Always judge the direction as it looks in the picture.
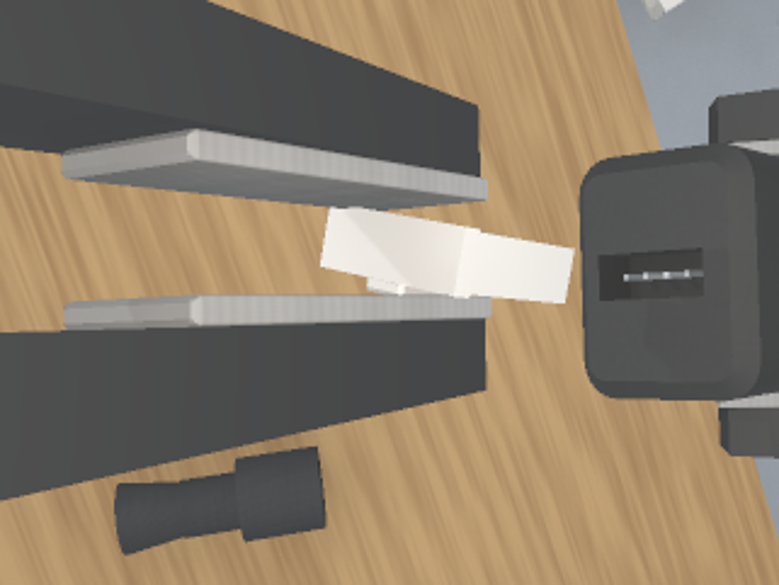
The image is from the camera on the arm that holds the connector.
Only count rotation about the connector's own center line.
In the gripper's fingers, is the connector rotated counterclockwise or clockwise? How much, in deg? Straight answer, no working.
clockwise, 12.1°

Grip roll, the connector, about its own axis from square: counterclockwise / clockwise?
clockwise
